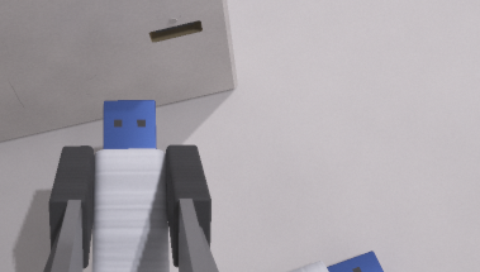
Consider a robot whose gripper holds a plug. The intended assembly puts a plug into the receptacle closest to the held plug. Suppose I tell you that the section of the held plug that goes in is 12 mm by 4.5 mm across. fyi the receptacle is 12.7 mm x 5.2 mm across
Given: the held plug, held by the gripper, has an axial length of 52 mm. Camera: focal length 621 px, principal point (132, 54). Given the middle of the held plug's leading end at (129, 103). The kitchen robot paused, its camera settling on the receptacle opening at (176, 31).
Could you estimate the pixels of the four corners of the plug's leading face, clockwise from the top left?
(103, 99), (155, 99), (154, 106), (104, 106)
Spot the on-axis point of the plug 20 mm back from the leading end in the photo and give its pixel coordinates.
(130, 188)
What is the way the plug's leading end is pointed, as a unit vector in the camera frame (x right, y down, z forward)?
[-0.01, -0.91, 0.42]
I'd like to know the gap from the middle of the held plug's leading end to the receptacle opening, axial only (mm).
15.0
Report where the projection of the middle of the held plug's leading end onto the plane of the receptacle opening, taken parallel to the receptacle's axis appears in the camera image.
(120, 49)
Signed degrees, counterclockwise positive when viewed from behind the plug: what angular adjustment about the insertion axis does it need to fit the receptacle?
+11
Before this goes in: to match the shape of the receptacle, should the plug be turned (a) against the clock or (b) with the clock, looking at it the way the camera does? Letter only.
a
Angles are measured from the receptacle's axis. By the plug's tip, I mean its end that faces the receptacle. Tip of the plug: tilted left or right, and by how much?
Right by 9°
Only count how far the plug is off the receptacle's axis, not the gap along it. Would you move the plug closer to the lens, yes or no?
Yes
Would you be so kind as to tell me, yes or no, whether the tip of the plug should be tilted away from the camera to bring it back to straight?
Yes
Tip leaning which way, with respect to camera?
Toward the camera.
